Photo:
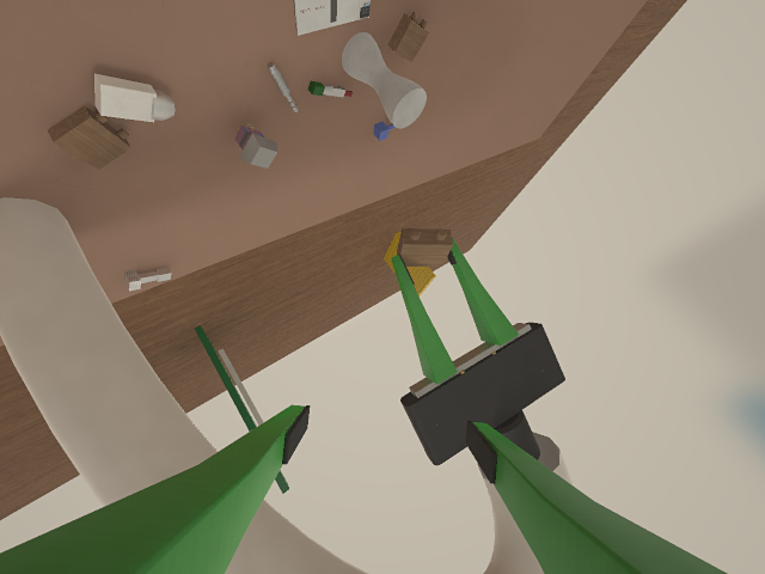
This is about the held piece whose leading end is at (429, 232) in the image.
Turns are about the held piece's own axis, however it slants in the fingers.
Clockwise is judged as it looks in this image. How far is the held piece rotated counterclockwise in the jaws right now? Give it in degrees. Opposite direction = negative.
-28

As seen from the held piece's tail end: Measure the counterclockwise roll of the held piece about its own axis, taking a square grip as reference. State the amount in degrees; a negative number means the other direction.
28
